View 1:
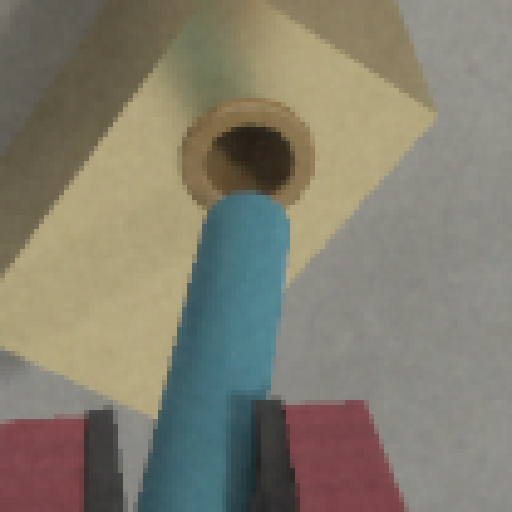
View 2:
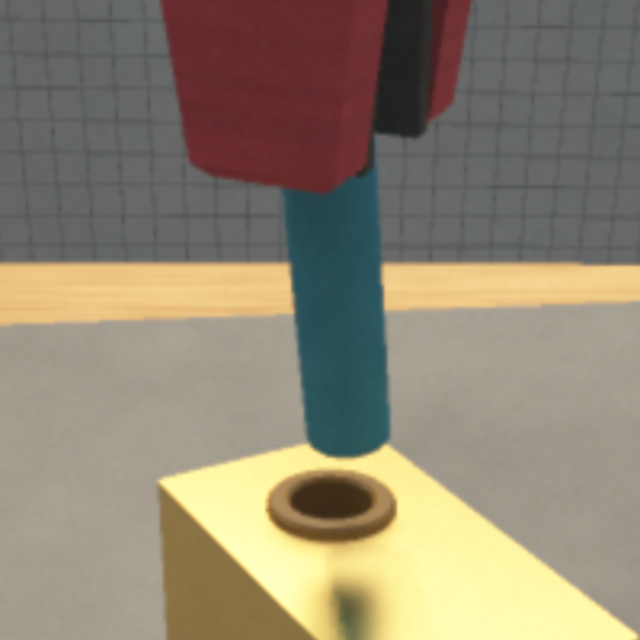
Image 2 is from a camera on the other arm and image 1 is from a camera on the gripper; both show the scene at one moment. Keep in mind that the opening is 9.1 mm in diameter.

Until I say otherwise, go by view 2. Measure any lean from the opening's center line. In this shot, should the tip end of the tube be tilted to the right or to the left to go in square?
It should be tilted to the left.
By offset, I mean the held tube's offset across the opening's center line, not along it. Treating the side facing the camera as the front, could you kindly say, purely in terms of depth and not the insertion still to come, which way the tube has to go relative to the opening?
Toward the back
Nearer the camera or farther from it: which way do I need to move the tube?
Farther from it.
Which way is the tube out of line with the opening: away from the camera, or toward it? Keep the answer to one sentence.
It is out of line toward the camera.
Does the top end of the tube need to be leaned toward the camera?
No
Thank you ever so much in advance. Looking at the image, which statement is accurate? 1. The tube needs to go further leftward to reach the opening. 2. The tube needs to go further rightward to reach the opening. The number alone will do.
1
